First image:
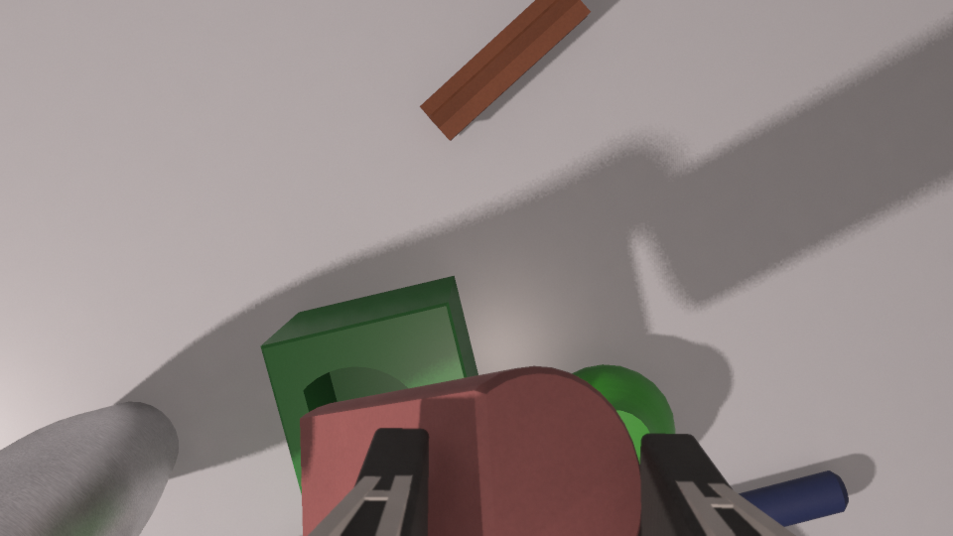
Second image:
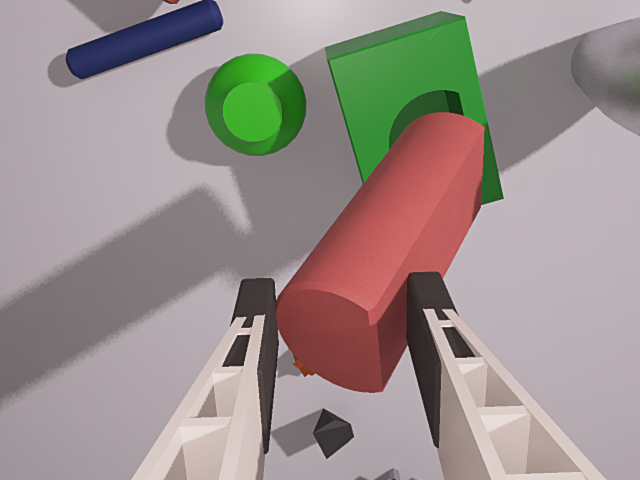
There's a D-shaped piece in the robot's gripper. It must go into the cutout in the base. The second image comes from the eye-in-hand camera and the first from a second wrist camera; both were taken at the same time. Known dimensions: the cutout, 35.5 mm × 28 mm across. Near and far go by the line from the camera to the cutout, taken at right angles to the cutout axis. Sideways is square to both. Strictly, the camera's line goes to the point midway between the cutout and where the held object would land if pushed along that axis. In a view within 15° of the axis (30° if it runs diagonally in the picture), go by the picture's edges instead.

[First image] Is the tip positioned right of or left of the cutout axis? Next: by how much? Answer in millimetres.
1.6 mm right

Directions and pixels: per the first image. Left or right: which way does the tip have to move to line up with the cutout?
left

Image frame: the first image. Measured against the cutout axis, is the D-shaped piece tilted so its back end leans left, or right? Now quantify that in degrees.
19° right

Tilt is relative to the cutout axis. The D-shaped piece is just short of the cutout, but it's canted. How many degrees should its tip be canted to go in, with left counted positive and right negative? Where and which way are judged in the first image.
-19°

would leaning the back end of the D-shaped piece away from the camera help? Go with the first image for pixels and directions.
yes

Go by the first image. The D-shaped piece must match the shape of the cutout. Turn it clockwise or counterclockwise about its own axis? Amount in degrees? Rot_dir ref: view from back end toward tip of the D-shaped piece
15° counterclockwise
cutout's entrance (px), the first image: x=357, y=436
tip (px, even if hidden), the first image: x=345, y=484
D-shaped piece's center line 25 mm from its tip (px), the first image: x=391, y=486
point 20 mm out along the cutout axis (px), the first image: x=345, y=464
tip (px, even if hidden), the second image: x=451, y=161
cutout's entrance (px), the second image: x=439, y=141
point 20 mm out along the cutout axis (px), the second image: x=450, y=154
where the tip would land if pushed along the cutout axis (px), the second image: x=435, y=140
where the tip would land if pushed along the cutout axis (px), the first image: x=363, y=438
